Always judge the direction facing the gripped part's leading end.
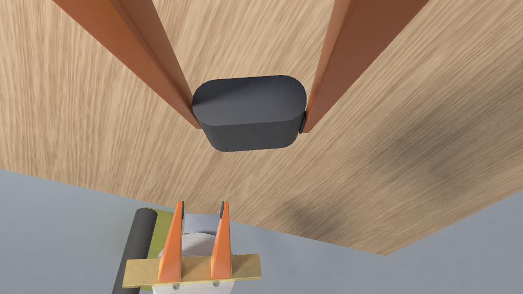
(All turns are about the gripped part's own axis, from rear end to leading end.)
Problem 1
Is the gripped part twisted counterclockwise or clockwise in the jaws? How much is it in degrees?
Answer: 7 deg clockwise
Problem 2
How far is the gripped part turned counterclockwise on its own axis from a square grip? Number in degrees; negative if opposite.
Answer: -7
